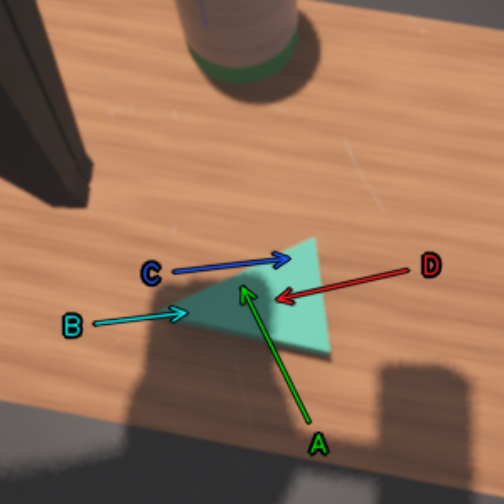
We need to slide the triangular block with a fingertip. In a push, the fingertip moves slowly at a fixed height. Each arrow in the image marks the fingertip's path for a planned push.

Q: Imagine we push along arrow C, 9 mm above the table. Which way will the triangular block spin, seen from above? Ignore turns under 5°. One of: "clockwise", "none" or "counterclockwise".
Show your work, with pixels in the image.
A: The push goes from [174, 271] to [288, 258].
In the image, it goes mostly right.
The center of mass is at [267, 303].
The push's line passes above the center of mass.
Pushing right, above the center of mass, turns it clockwise.
Answer: clockwise
